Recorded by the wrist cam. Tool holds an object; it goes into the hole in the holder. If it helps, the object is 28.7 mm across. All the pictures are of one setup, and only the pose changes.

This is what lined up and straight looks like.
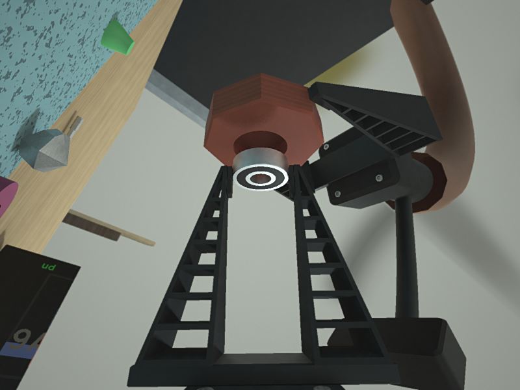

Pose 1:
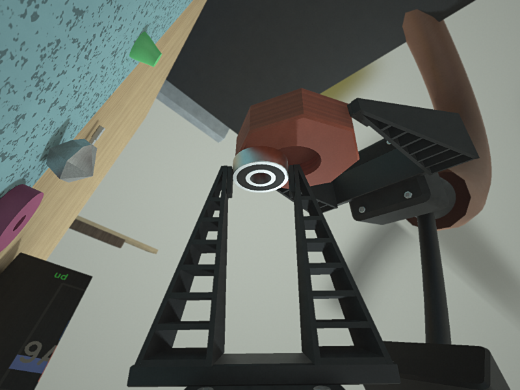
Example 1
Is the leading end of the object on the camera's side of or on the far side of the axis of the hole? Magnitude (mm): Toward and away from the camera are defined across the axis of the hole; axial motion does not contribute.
Camera's side, 1.6 mm
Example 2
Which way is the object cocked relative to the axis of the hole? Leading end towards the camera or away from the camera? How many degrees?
Away, 2°
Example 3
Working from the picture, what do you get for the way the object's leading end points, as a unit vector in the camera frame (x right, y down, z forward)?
[-0.02, -0.87, 0.49]

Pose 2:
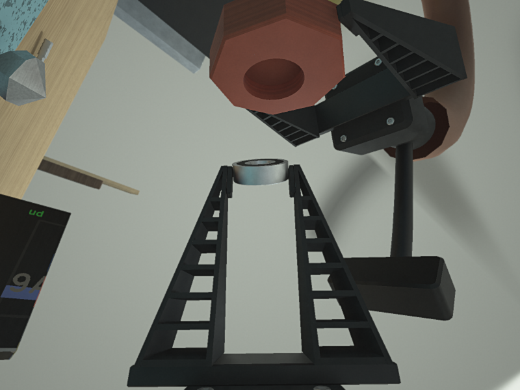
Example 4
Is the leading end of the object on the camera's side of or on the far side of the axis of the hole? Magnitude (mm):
Far side, 16.8 mm
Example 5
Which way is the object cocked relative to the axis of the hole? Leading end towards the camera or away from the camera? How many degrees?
Towards, 29°
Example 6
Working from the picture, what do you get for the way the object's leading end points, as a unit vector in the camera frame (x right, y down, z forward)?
[-0.05, -0.96, -0.26]

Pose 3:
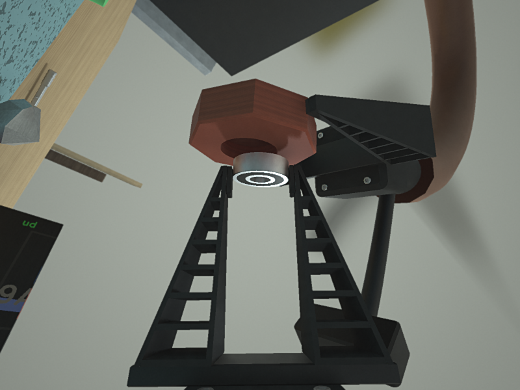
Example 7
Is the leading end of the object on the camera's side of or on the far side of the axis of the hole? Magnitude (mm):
Far side, 3.4 mm
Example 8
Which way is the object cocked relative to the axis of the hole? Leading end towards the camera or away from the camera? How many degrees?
0°
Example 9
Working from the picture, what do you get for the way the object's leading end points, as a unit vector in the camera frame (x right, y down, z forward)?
[0.04, -0.97, 0.23]

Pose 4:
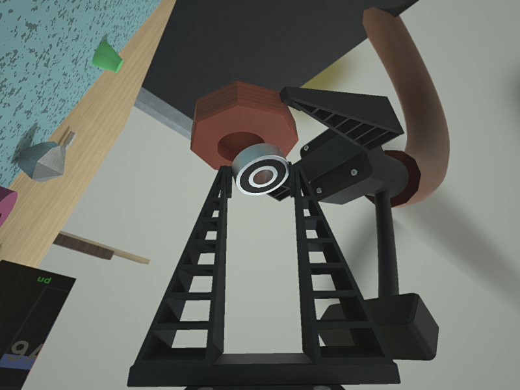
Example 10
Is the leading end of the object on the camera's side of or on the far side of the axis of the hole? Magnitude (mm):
Camera's side, 10.5 mm
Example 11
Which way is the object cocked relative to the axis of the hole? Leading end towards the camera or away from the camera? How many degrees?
Away, 10°
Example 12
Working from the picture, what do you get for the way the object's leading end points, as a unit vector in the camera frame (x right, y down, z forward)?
[-0.29, -0.76, 0.58]

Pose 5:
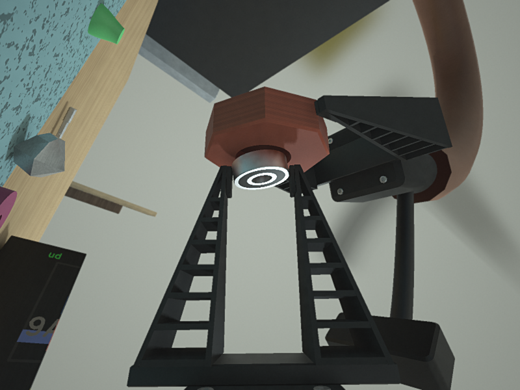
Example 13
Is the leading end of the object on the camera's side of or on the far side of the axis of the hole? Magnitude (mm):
Far side, 0.7 mm
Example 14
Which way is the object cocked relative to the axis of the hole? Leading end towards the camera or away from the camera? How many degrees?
Away, 1°
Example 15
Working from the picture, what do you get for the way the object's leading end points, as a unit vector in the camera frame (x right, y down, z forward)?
[-0.16, -0.94, 0.31]

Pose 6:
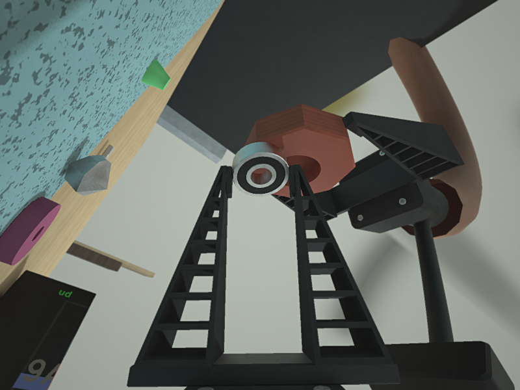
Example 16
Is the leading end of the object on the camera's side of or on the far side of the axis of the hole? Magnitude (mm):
Camera's side, 13.2 mm
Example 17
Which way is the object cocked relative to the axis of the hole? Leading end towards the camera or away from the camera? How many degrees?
Away, 14°
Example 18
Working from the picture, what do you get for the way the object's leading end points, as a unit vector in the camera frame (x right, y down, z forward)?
[-0.11, -0.69, 0.71]

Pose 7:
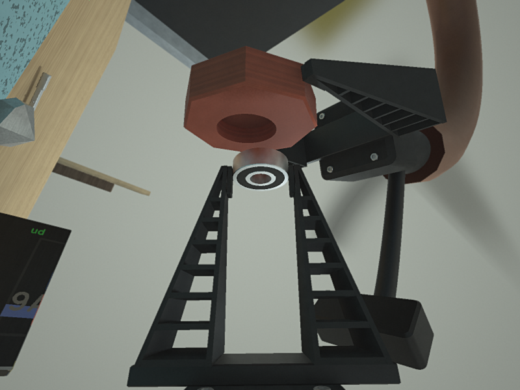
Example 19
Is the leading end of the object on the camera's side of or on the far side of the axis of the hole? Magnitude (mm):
Far side, 11.7 mm
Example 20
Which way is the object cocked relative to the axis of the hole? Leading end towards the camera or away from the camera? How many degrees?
Away, 12°
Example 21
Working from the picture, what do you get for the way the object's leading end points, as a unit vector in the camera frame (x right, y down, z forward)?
[-0.01, -0.91, 0.42]
